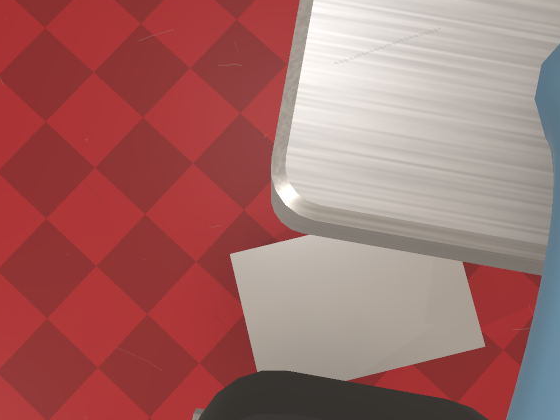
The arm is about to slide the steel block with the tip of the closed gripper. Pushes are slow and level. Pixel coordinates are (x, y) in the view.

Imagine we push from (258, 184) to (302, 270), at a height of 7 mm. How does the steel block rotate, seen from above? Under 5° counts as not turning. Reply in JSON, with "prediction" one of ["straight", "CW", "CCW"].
{"prediction": "CCW"}

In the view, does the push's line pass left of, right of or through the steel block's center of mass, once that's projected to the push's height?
Left of it
